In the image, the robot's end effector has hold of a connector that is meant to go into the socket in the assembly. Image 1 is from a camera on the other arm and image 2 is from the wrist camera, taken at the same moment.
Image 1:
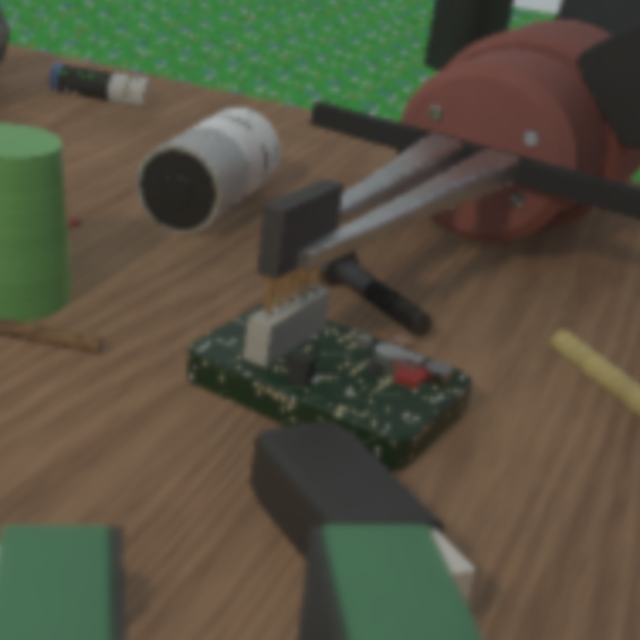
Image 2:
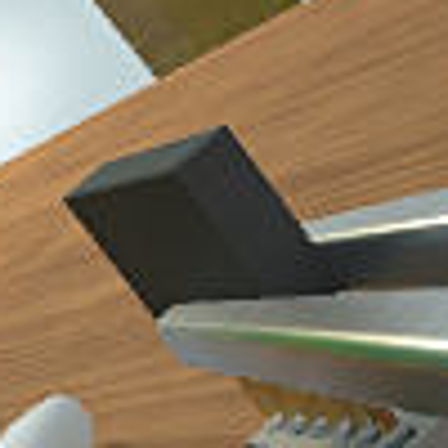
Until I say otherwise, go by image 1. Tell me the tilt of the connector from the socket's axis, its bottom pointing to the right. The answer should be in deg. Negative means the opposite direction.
0.8
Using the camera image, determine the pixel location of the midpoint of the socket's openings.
(291, 303)
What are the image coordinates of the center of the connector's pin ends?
(292, 298)
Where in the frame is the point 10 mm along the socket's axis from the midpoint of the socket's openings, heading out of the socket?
(295, 269)
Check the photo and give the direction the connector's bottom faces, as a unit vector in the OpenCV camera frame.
[-0.06, 0.95, 0.32]
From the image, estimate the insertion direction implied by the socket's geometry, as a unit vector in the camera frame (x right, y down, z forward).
[-0.07, 0.94, 0.33]
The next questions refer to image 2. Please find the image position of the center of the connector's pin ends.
(326, 419)
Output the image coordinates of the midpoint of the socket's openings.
(337, 430)
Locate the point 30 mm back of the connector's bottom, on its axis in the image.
(137, 167)
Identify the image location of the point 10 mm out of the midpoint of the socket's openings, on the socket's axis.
(276, 350)
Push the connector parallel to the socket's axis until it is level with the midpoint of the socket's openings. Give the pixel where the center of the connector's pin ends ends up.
(335, 431)
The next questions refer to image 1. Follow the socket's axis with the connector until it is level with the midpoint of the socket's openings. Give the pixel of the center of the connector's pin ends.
(291, 303)
